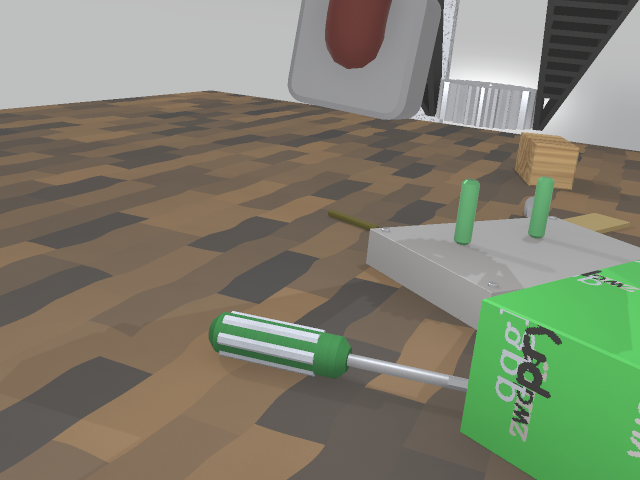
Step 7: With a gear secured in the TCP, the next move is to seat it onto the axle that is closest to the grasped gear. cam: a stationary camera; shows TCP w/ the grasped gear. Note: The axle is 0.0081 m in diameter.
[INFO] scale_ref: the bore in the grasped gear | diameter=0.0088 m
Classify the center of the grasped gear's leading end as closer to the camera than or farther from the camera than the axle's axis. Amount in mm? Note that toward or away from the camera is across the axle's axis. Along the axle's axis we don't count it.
Can't tell exactly from this view: probably between 4.0 mm closer and 7.0 mm farther. A closer look or another angle would help.
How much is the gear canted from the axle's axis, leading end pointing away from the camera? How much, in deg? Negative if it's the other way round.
0
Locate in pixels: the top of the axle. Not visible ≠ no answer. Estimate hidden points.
(471, 179)
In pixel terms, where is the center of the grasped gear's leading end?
(483, 121)
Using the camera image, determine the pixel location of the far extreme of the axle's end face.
(471, 178)
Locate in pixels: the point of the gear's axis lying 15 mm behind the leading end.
(489, 87)
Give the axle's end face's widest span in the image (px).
11 px
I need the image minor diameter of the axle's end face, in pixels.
2 px
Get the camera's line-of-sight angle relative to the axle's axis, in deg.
79°
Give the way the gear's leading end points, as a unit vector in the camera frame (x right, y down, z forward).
[-0.09, 0.95, 0.29]
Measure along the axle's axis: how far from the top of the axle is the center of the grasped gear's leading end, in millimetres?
26.8 mm
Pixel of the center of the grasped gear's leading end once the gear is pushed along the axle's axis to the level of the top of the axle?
(474, 180)
